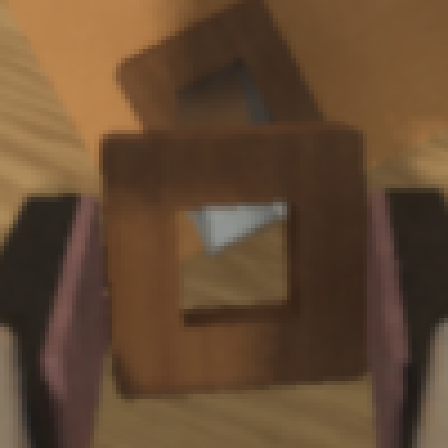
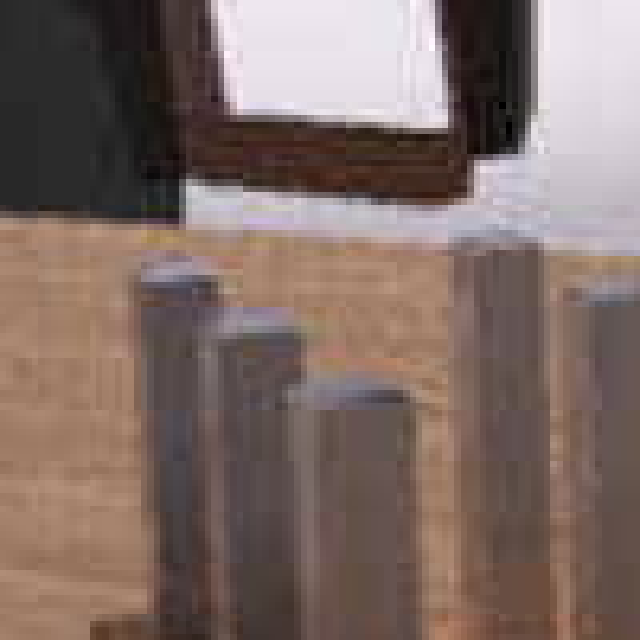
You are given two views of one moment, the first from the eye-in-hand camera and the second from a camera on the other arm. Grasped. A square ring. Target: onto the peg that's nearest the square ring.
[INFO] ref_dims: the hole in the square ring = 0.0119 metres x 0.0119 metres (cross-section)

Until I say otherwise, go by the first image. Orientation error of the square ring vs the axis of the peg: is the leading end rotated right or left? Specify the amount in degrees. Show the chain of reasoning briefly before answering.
Leading end at [229, 250]
10 mm back along its center line: [243, 271]
If it were straight, that would be at [231, 281]
The difference has a component of 12.8 px right
At about 10.22 px/mm, that's 12.8 / 10.22 = 1.3 mm
Its rear end leans asin(1.3 / 10) = 7° that way, so its leading end points left
=> Left, 7°

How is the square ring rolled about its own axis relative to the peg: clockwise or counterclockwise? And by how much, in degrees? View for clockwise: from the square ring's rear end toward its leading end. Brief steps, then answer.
Across its leading end, its midline runs from [104, 258] to [351, 241]
Matched to the peg, that would run from [119, 310] to [338, 190]
So it's rolled about 26° clockwise
=> Clockwise, 26°

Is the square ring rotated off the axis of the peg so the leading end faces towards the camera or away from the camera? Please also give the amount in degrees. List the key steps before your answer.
Leading end at [229, 250]
10 mm back along its center line: [243, 271]
If it were straight, that would be at [231, 281]
The difference has a component of 8.3 px towards the camera
At about 9.67 px/mm, that's 8.3 / 9.67 = 0.9 mm
Its rear end leans asin(0.9 / 10) = 5° that way, so its leading end points away from the camera
=> Away, 5°

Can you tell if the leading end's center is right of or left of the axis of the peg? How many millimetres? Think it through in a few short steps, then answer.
Leading end at [229, 250], peg at [231, 201]
Gap along the axis ≈ 21.0 mm
Pushed straight on, it lands at [225, 196]
Its miss has a component of 5.2 px left
Scale that way ≈ 8.38 px/mm
Offset = 5.2 / 8.38 = 0.6 mm
=> Left, 0.6 mm
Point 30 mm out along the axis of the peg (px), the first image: [237, 284]
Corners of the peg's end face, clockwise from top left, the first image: [183, 187], [247, 155], [279, 216], [216, 247]
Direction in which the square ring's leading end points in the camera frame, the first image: [-0.20, -0.24, 0.95]
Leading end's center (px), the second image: [336, 192]
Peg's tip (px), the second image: [350, 384]
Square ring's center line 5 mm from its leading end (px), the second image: [340, 145]
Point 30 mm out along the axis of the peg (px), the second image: [337, 109]
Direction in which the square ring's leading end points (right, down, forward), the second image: [-0.08, 0.99, 0.08]
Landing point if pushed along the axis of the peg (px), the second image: [345, 383]

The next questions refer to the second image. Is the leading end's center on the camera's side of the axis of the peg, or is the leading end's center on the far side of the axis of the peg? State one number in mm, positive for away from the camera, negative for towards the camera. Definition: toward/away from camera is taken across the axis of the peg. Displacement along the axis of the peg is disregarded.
0.8

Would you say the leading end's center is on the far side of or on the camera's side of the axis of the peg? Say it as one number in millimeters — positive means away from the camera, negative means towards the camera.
0.8
